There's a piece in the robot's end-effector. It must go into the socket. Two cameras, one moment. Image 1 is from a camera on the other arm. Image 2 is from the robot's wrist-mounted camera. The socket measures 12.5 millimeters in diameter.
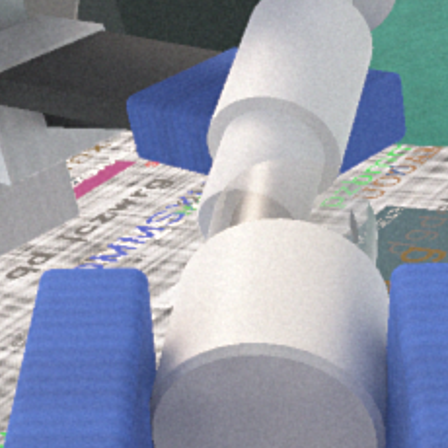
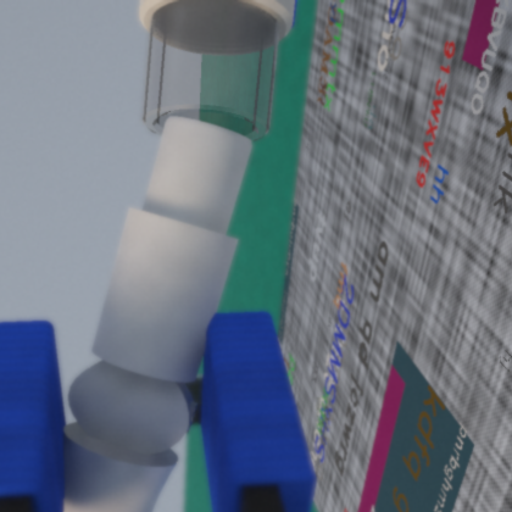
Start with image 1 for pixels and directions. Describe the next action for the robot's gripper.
Swing the piece's back end 5.8° to the left and 13.1° further from the camera, pivoting on its tip. Shift the piece 0.45 cm to the right and 0.17 cm nearer to the camera. Then push it straight in.
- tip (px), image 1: (248, 228)
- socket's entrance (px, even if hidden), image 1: (294, 229)
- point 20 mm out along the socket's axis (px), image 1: (308, 128)
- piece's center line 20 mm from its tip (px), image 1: (291, 97)
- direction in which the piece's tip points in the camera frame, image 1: [-0.22, 0.80, -0.55]
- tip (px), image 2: (210, 129)
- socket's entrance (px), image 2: (205, 128)
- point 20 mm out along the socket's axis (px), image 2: (190, 287)
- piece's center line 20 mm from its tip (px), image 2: (164, 291)
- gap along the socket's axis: 0.14 cm
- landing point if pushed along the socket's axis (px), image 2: (211, 117)
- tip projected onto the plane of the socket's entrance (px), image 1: (247, 236)
